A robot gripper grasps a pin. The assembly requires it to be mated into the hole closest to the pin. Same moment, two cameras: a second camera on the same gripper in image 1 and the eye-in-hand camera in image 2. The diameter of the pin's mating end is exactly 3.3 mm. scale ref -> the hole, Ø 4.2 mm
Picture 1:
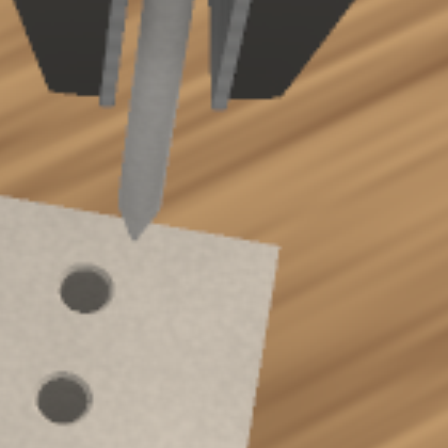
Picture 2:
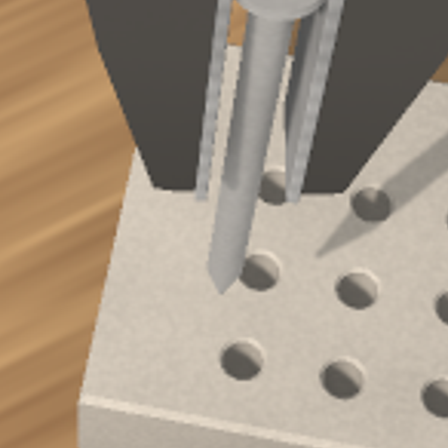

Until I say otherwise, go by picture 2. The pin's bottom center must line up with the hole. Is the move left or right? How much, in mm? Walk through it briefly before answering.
Bottom at (220, 291), hole at (243, 358)
Gap along the axis ≈ 11.1 mm
Pushed straight in, it lands at (211, 343)
Its miss has a component of 33.9 px left
Scale that way ≈ 9.79 px/mm
Offset = 33.9 / 9.79 = 3.5 mm
Final answer: Right, 3.5 mm
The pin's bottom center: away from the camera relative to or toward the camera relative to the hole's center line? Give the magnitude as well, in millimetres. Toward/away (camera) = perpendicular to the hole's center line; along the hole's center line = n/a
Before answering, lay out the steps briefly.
Picture 2: bottom at (220, 291), hole at (243, 358)
Picture 1: bottom at (134, 238), hole at (84, 289)
Let g be the gap along the axis, d the offset away from picture 2's camera, and s the offset to the right in picture 2
s ≈ -3.5 mm
In picture 2 it looks 5.8 mm out along the axis: 0.45 g + 0.9 d + 0.02 s = 5.8
In picture 1 it looks 4.3 mm out along the axis: 0.49 g - 0.87 d + 0.06 s = 4.3
Solving: g = 11.0 mm, d = 1.0 mm
Final answer: Away, 1.0 mm
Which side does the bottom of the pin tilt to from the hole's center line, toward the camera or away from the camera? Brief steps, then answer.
If it were straight, the pin would be seen about 29° from end-on
It's seen about 27° from end-on
Its top leans 29 - 27 = 2° toward the camera, so its bottom points away from the camera
Final answer: Away
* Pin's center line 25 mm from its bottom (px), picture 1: (163, 33)
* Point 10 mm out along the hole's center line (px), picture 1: (91, 227)
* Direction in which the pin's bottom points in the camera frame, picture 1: [-0.03, 0.40, 0.92]
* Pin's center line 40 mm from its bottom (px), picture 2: (266, 39)
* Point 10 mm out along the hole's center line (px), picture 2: (253, 313)
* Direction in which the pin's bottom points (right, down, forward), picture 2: [-0.03, 0.29, 0.96]
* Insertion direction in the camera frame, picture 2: [-0.03, 0.32, 0.95]
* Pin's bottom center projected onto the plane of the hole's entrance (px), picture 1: (123, 306)
